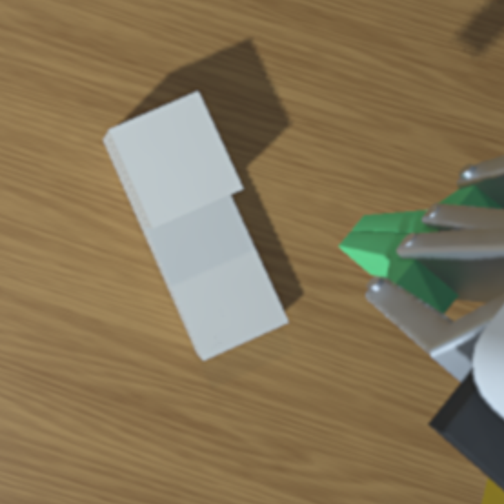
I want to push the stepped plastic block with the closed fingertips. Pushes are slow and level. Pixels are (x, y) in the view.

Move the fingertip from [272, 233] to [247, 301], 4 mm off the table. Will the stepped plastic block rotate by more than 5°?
Yes.

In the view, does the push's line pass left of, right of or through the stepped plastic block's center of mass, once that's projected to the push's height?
Right of it

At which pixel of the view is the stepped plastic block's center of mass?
[183, 200]
